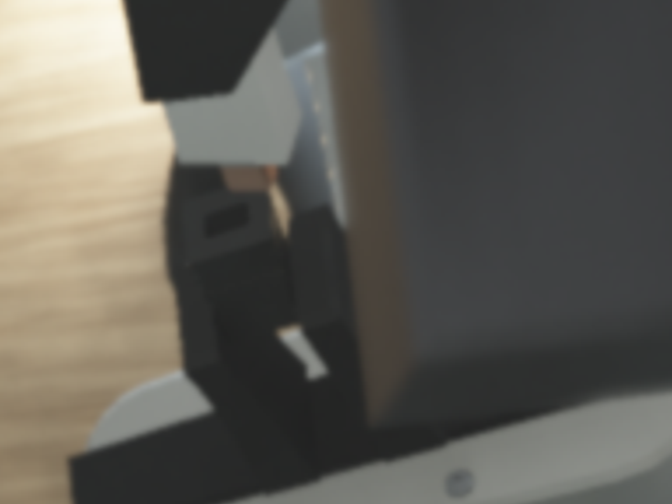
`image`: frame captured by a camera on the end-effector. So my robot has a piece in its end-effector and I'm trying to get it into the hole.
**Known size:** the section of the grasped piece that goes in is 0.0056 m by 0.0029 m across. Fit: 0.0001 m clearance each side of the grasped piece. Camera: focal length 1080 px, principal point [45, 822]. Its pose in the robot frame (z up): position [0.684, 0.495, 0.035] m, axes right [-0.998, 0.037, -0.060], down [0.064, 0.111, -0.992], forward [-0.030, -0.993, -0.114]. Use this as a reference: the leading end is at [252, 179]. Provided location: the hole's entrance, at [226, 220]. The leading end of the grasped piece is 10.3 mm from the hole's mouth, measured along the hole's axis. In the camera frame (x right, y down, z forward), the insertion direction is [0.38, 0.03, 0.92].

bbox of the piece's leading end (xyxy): [226, 166, 279, 192]
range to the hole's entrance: 15.9 cm
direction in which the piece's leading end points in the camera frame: [0.39, 0.11, 0.91]
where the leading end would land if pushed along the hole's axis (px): [269, 227]
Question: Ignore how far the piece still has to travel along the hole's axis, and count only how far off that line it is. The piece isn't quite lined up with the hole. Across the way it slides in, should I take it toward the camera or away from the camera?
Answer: away
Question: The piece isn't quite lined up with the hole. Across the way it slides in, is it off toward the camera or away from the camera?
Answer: toward
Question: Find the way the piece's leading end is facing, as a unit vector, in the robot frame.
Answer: [-0.41, -0.88, -0.24]
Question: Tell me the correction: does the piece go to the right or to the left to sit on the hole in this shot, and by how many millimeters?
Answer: To the left, 4.4 millimeters
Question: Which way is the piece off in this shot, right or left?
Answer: It's off to the right.
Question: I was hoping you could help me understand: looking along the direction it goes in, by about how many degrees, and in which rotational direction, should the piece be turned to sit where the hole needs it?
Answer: 22° counterclockwise
